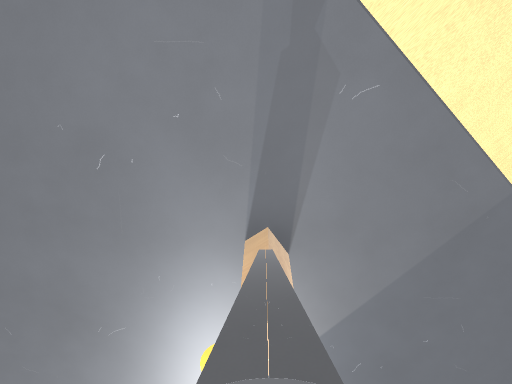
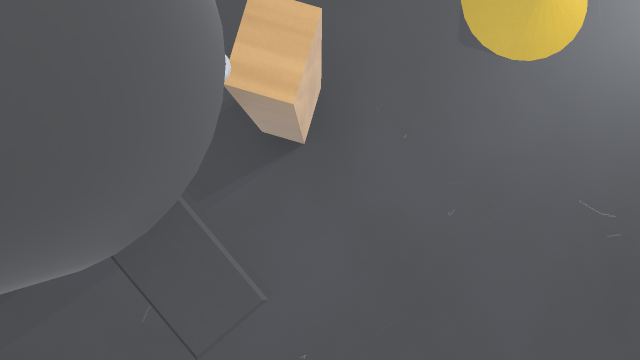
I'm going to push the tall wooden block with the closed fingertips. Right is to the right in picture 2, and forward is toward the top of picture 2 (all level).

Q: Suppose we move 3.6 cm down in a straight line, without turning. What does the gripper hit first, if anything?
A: Nothing
